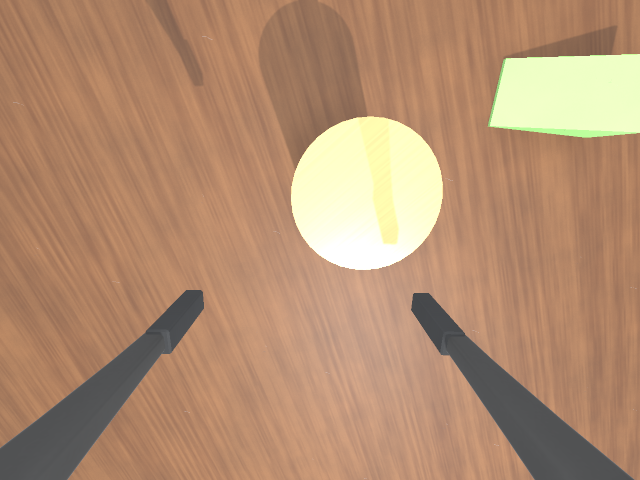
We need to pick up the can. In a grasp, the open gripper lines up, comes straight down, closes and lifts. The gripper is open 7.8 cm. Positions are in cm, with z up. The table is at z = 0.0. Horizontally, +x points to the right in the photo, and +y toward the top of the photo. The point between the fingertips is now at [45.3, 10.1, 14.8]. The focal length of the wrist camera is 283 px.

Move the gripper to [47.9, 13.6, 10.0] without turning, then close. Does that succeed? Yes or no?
Yes

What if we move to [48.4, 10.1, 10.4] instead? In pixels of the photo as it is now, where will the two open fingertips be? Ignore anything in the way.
[293, 259] and [440, 261]

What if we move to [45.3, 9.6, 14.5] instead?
[205, 307] and [405, 309]

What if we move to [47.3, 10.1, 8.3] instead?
[277, 247] and [407, 250]

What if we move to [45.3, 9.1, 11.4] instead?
[231, 285] and [387, 287]
